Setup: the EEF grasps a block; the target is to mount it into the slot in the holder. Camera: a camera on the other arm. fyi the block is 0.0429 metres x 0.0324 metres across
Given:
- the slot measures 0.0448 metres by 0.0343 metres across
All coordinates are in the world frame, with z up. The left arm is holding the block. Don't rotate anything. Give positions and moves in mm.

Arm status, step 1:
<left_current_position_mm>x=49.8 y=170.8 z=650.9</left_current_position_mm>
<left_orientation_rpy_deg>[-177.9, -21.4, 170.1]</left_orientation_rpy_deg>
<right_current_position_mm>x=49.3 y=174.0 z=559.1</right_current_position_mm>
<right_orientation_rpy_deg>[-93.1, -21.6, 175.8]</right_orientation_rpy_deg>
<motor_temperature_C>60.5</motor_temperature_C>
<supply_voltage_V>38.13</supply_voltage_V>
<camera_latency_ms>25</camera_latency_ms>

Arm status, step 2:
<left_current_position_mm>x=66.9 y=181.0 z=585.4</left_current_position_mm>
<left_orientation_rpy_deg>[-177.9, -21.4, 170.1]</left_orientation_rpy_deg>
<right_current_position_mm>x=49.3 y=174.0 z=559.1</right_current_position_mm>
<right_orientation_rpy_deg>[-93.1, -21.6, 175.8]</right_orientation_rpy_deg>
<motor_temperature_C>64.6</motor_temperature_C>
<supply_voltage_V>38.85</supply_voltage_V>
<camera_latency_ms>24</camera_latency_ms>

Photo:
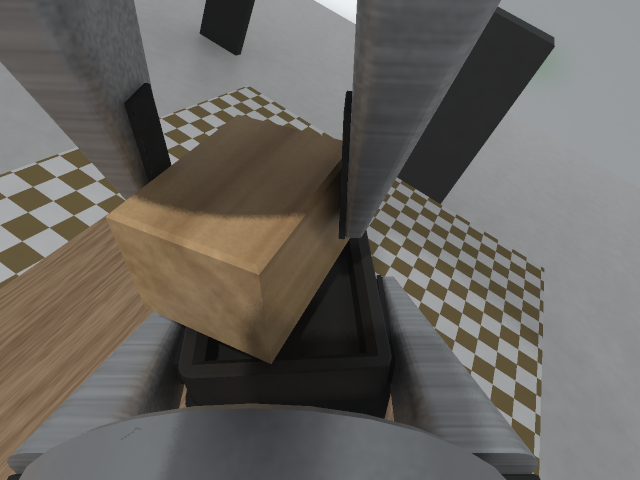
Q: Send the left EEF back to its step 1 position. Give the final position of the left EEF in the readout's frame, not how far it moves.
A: x=49.8 y=170.8 z=650.9
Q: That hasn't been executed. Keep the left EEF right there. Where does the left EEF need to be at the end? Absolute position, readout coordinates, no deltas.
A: x=66.9 y=181.0 z=585.4
